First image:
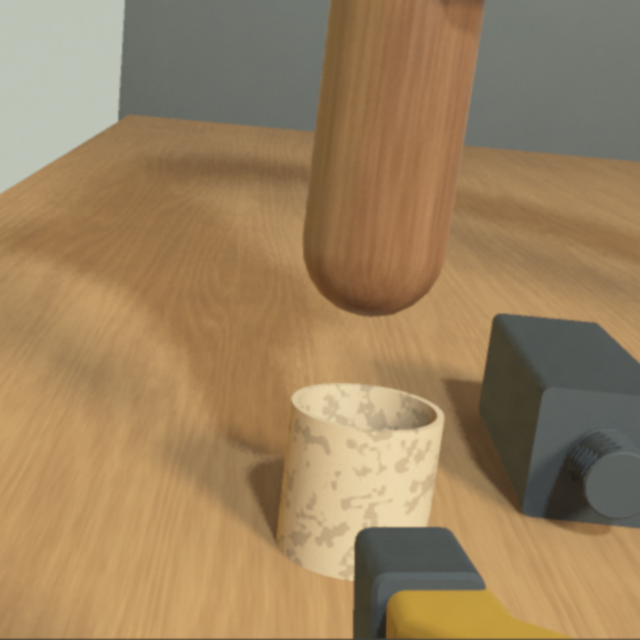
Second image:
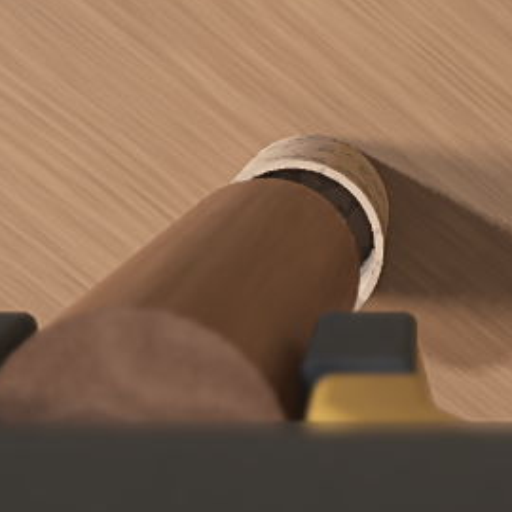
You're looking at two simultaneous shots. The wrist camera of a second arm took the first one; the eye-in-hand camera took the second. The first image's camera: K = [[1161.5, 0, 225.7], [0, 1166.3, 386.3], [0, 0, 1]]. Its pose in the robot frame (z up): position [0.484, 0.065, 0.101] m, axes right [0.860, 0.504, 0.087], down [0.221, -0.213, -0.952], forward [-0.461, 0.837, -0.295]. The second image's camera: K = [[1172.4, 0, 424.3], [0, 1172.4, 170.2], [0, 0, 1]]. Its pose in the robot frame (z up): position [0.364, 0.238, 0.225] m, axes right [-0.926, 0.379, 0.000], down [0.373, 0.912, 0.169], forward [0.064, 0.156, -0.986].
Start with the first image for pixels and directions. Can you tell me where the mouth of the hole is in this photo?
x=367, y=406
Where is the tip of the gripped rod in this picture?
x=364, y=313
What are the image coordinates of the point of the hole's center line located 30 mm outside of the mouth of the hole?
x=386, y=258
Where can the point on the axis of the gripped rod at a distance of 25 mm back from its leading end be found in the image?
x=382, y=183
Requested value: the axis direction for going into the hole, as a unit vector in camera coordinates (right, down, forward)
[-0.09, 0.95, 0.29]
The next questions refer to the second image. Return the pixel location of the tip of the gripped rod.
x=279, y=252
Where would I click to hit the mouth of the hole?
x=293, y=248
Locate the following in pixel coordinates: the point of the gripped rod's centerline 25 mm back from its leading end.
x=250, y=294
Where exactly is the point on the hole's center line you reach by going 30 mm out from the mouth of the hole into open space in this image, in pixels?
x=270, y=297
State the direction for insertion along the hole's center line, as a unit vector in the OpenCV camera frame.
[0.00, -0.17, 0.99]
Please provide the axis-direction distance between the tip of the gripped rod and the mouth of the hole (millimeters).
20
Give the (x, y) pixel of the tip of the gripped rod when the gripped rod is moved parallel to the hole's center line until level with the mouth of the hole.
x=293, y=225
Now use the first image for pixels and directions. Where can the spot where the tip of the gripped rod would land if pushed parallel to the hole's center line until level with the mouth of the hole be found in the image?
x=352, y=409
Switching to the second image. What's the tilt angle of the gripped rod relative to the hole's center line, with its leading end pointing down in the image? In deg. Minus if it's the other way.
1
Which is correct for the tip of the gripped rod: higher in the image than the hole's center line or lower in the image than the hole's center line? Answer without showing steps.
Higher
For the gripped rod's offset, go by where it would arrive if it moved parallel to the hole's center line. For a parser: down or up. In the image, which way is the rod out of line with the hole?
up
